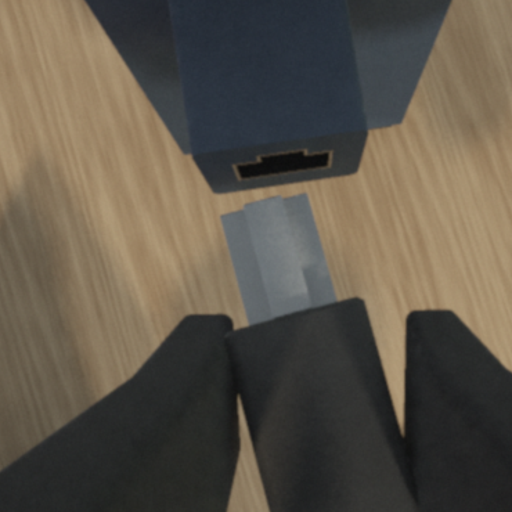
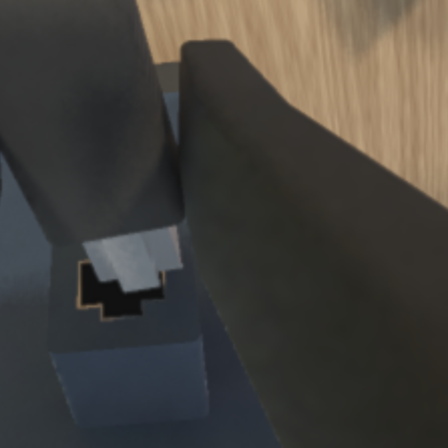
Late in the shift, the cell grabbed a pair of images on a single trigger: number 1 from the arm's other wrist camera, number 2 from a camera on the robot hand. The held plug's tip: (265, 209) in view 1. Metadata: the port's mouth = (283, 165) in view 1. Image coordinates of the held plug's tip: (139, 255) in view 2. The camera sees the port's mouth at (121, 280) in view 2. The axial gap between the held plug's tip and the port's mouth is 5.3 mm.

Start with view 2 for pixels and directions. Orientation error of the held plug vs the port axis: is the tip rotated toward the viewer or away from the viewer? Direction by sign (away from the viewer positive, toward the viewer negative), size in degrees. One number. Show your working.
If it were straight, the held plug would be seen about 35° from end-on
It's seen about 34° from end-on
Its back end leans 35 - 34 = 1° toward the viewer, so its tip points away from the viewer
Answer: 1
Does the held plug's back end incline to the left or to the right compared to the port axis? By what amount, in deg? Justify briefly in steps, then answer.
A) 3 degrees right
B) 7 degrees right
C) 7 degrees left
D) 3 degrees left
Tip at (139, 255)
30 mm back along its center line: (84, 114)
If it were straight, that would be at (112, 105)
The difference has a component of 28.8 px to the left
At about 8.52 px/mm, that's 28.8 / 8.52 = 3.4 mm
Its back end leans asin(3.4 / 30) = 7° that way, so its tip points to the right
Answer: C
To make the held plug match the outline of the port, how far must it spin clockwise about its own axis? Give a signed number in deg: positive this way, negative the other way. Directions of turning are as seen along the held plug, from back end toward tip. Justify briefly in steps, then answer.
Across its tip, its midline runs from (100, 262) to (179, 248)
Matched to the port, that would run from (100, 261) to (179, 248)
So it's rolled about 1° anticlockwise
Answer: 1
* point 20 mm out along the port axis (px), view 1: (307, 313)
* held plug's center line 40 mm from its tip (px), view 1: (345, 504)
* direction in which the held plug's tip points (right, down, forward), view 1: [-0.27, -0.96, 0.08]
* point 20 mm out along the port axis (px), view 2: (102, 194)
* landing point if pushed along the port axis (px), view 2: (143, 276)
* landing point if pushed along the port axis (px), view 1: (259, 170)
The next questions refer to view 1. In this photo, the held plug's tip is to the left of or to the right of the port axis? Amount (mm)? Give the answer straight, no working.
left, 3.3 mm
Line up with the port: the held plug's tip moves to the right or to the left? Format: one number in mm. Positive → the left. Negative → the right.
-3.3
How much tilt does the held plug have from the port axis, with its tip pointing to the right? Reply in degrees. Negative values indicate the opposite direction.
-6
